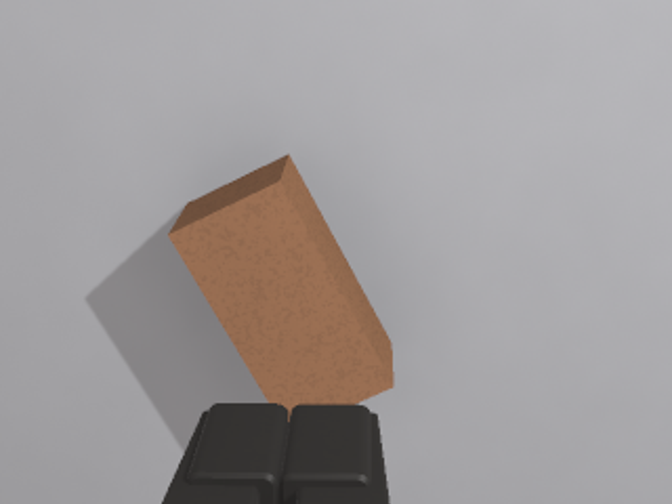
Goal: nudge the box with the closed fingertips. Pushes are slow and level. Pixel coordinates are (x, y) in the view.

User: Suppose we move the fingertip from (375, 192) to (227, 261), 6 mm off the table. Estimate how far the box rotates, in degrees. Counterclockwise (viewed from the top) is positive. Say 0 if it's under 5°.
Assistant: 57
